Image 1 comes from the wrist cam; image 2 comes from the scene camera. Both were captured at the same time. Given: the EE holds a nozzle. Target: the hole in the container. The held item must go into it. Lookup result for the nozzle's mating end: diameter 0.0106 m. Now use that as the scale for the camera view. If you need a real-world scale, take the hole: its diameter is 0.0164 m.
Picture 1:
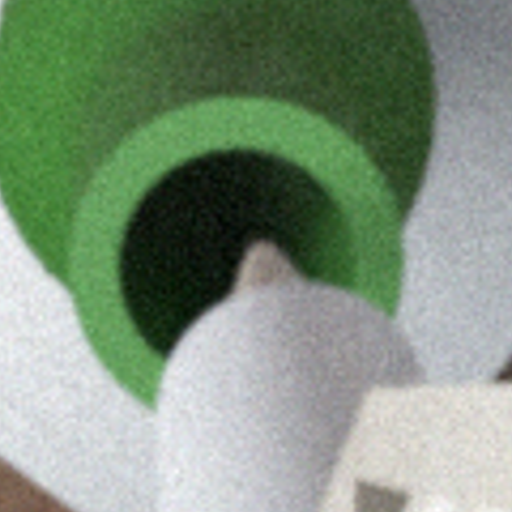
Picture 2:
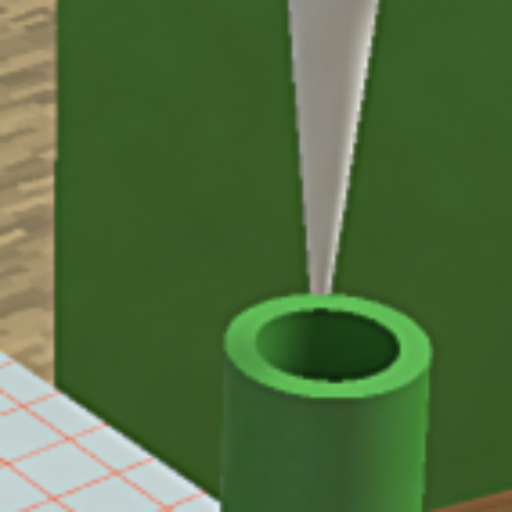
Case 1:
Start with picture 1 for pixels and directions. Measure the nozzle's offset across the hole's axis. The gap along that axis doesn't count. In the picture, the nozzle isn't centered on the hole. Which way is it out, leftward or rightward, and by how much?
Rightward, 1.4 mm
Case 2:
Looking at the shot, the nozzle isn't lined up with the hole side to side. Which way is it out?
Right
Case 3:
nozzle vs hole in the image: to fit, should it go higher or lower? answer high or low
low
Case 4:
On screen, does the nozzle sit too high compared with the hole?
Yes
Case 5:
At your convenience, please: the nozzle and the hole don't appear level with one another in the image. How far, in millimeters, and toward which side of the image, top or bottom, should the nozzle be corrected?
Toward the bottom, 2.3 mm
